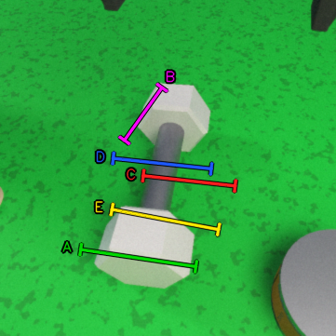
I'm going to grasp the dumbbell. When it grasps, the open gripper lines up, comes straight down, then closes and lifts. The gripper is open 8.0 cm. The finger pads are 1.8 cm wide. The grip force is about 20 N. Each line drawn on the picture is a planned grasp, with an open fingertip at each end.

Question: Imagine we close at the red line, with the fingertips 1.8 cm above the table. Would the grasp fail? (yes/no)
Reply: no
